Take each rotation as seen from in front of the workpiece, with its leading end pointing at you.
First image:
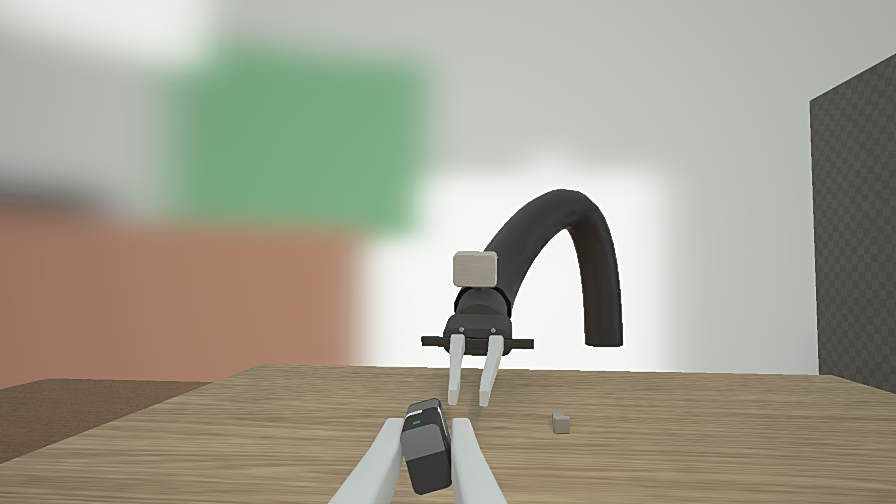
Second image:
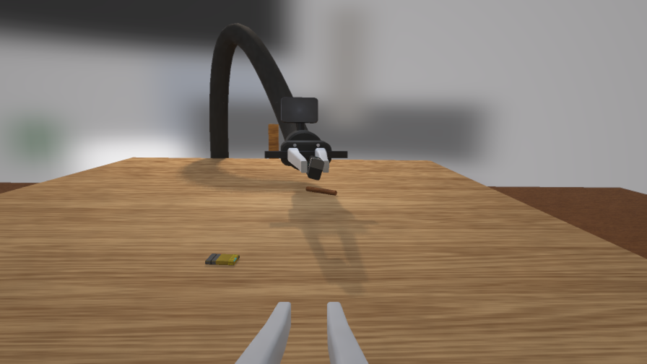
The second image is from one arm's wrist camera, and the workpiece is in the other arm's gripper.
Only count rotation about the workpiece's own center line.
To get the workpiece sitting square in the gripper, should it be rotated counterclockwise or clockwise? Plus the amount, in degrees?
Counterclockwise, 16 deg

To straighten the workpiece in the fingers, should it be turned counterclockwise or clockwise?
Counterclockwise

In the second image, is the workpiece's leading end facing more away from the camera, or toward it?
Toward
